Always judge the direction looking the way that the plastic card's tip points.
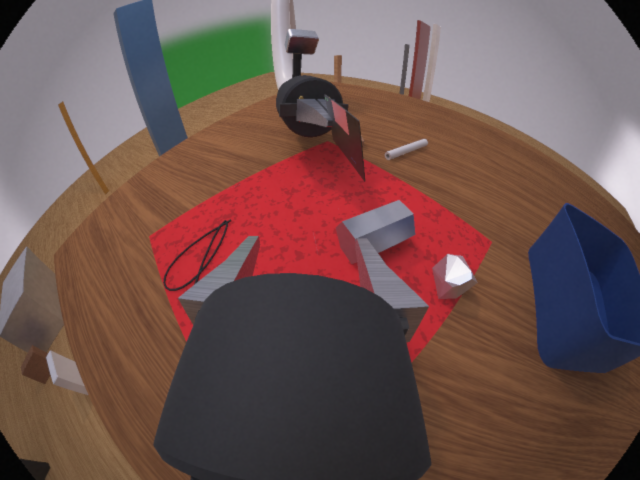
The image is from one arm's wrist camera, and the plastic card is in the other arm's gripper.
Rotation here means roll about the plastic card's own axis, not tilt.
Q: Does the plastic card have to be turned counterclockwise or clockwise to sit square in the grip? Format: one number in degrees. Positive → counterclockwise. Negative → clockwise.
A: 17

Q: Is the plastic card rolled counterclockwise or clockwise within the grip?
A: clockwise
